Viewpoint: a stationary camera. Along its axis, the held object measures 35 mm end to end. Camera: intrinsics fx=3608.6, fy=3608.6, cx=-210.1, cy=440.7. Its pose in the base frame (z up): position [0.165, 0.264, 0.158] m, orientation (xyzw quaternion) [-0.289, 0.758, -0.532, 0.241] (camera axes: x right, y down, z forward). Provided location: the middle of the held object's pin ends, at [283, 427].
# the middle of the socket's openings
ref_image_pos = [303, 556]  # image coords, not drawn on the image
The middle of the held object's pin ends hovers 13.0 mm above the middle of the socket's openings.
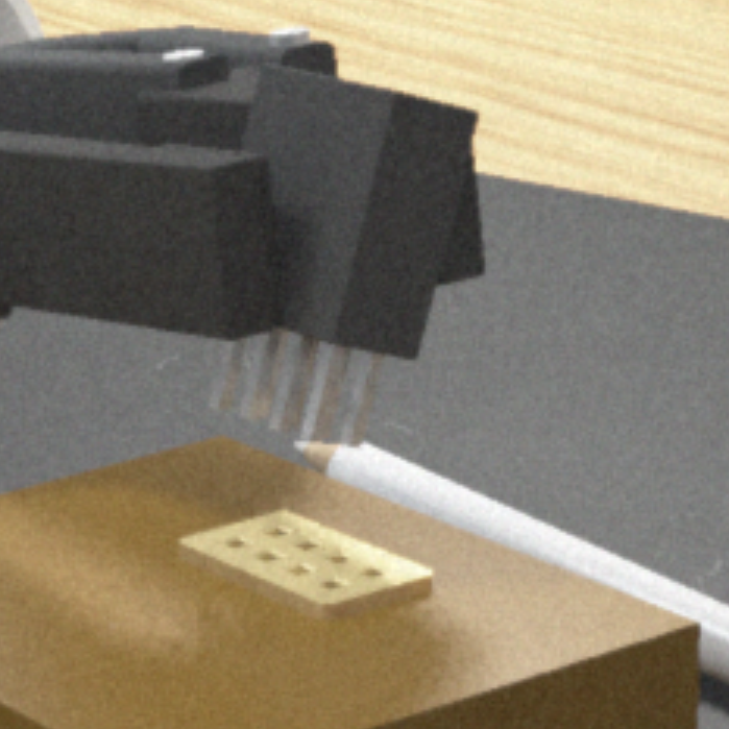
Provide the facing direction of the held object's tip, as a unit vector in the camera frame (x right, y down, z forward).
[-0.23, 0.97, 0.11]

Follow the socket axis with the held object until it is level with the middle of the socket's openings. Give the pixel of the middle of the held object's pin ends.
[285, 548]

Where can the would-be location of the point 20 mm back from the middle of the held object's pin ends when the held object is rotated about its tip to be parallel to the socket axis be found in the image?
[280, 236]

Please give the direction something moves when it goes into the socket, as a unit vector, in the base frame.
[0.00, 0.00, -1.00]

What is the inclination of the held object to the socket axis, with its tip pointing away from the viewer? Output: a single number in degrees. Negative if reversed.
-14

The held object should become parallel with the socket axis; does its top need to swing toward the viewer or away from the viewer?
Toward

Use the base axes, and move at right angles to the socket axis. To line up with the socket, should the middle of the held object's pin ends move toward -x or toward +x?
-x

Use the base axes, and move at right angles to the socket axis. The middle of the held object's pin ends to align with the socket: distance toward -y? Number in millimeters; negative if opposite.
-0.9

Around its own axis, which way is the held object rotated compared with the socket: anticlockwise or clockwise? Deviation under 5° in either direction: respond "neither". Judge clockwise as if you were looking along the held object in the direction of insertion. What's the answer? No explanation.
neither

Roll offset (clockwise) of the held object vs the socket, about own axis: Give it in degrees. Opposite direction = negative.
+2

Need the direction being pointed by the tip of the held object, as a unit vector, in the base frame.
[0.06, 0.34, -0.94]

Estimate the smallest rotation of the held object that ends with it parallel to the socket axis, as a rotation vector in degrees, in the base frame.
[-20, 4, 0]

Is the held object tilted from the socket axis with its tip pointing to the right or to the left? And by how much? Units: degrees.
Left, 15°
